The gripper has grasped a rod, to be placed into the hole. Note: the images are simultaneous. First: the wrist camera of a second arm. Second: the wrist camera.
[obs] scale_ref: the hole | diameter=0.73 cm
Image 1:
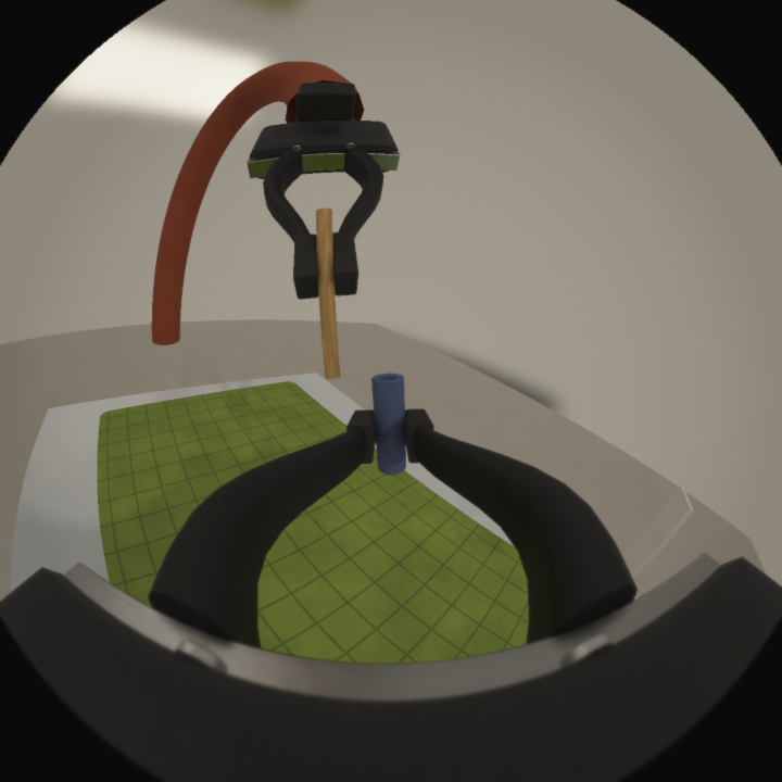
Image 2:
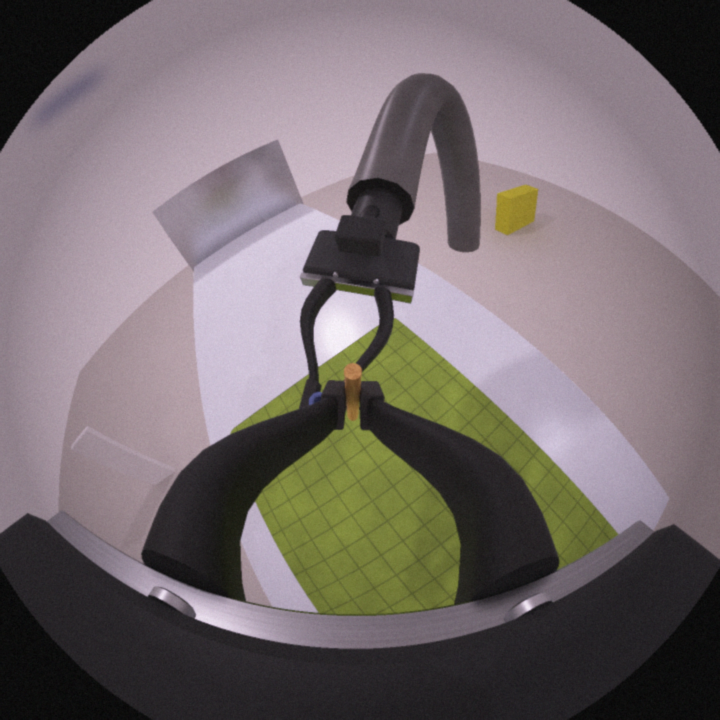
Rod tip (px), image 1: (332, 376)
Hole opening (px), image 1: (387, 377)
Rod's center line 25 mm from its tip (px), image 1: (328, 317)
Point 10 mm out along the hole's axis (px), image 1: (386, 352)
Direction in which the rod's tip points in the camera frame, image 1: [0.03, 0.95, 0.31]
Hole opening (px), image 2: (318, 401)
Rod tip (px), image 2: (352, 415)
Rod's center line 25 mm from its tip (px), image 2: (352, 404)
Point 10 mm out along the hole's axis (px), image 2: (316, 396)
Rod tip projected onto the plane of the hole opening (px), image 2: (352, 415)
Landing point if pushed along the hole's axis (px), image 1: (332, 377)
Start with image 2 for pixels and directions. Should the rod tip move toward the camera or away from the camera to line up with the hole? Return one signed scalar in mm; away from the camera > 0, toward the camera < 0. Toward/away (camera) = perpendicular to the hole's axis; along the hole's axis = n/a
14
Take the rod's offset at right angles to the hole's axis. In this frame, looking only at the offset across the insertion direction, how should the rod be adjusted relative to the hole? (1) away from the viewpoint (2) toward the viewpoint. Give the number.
1
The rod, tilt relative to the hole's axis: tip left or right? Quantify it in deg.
0.4 deg right
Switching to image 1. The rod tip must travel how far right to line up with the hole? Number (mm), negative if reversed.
23
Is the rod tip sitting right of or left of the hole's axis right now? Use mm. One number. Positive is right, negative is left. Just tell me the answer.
-23
